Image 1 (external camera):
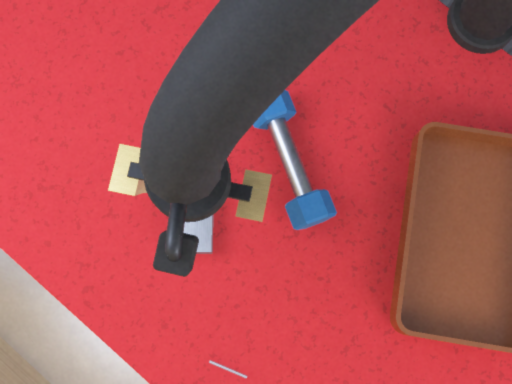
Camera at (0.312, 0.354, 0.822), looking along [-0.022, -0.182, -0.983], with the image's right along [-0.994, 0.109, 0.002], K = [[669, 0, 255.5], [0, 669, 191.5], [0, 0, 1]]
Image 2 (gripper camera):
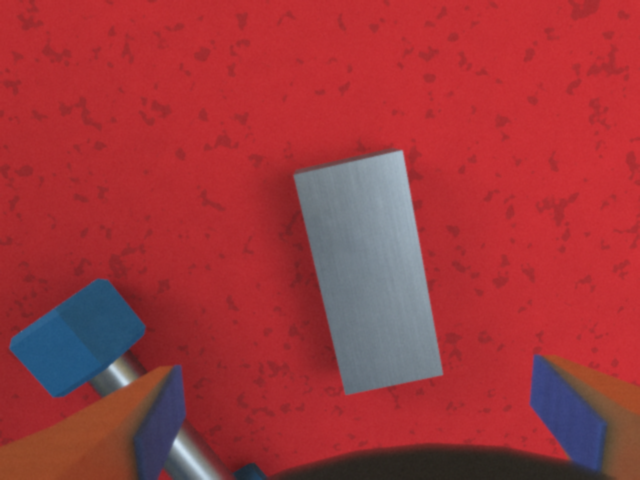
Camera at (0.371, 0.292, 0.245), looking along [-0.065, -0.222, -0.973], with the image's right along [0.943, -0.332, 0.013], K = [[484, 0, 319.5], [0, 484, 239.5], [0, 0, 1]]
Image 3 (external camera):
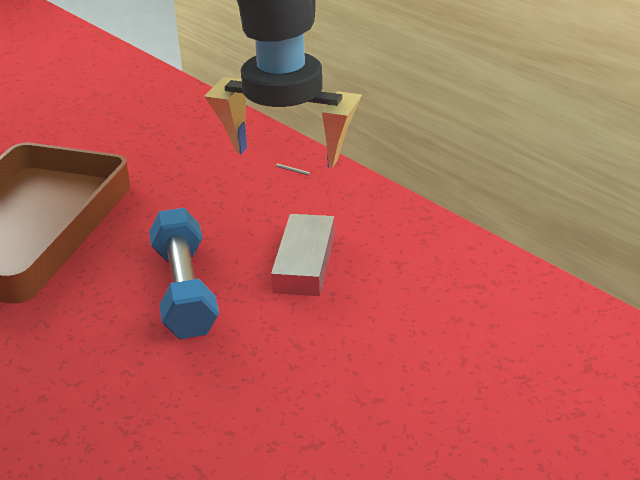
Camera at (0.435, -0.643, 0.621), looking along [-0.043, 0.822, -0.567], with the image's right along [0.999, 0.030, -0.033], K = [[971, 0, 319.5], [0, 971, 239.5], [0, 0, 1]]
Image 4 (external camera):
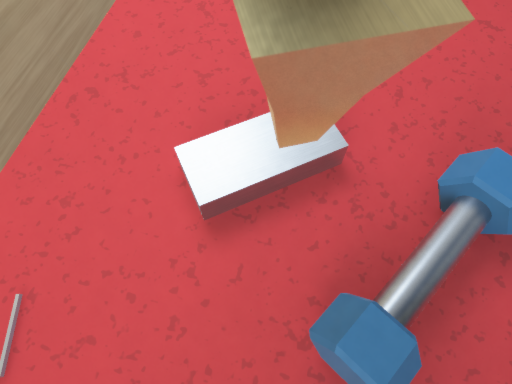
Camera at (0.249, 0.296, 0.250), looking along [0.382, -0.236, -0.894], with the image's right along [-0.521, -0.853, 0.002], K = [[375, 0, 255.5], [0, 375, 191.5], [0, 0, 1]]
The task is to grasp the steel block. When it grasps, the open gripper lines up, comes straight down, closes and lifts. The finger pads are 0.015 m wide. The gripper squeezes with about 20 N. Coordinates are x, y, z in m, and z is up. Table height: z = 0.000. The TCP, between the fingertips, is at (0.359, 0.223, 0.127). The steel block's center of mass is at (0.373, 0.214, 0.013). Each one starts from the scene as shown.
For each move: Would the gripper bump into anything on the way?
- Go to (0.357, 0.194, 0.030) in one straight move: No
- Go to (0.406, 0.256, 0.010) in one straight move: Yes
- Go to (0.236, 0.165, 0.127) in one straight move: No
